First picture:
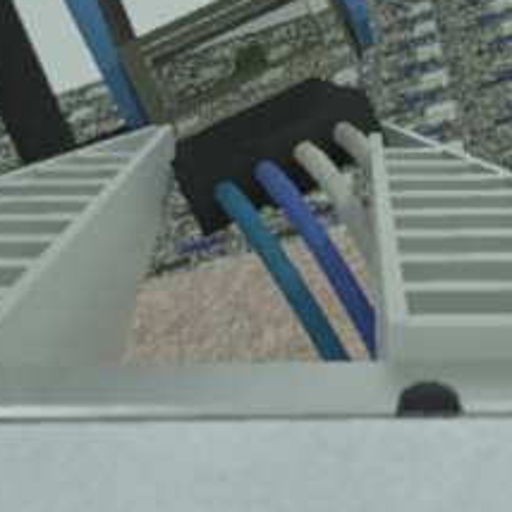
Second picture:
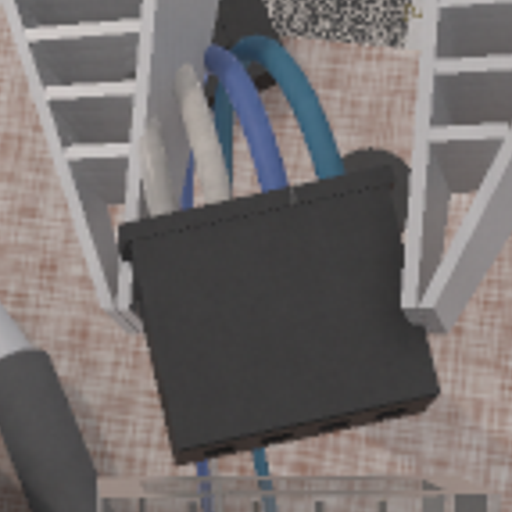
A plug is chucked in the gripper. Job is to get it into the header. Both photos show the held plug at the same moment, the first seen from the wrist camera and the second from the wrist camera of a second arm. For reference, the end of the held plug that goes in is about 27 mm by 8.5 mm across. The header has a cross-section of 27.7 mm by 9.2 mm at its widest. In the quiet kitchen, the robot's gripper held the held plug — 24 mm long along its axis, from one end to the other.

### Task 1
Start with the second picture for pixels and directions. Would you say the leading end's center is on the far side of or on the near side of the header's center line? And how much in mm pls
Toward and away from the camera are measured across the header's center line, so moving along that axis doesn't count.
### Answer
14.5 mm to the far side

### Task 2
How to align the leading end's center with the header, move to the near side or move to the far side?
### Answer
near side

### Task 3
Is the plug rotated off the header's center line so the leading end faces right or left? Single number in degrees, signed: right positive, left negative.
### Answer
+14

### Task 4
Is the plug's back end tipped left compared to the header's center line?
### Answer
yes

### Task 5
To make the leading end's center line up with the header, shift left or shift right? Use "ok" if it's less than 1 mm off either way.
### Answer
left

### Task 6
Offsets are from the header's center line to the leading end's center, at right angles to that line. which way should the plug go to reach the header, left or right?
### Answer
left

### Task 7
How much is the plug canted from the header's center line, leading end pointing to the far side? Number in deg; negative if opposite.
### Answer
-15

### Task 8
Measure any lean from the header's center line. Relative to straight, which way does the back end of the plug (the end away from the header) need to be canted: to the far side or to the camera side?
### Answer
Camera side

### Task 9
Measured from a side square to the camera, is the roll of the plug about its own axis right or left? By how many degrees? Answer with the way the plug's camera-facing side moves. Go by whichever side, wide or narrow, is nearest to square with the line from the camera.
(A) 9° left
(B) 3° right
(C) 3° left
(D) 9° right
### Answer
D

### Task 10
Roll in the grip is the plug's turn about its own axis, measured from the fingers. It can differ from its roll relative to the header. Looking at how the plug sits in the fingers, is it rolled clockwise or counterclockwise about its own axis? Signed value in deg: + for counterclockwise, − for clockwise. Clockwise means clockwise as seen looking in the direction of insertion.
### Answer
+23

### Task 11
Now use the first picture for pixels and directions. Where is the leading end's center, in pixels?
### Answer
(249, 135)

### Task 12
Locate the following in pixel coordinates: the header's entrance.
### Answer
(235, 48)

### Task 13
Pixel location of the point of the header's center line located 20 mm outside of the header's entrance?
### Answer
(218, 34)

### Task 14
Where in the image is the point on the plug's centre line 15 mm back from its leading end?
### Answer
(270, 150)

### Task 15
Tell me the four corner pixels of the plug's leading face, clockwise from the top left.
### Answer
(160, 149), (313, 75), (333, 121), (184, 196)

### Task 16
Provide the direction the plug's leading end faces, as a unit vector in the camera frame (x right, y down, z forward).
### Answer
[-0.30, -0.15, 0.94]

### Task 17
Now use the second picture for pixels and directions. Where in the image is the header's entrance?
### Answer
(287, 485)

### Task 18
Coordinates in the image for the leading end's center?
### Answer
(305, 432)

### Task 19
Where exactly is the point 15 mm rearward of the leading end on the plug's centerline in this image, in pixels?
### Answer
(271, 294)

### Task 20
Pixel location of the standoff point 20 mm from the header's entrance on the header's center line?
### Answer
(290, 271)

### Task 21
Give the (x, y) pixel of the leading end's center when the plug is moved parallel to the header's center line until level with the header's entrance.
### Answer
(304, 470)

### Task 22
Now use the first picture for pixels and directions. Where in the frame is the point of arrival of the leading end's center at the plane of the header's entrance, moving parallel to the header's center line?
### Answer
(251, 135)

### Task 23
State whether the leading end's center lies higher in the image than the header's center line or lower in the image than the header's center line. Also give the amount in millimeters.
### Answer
14.3 mm lower
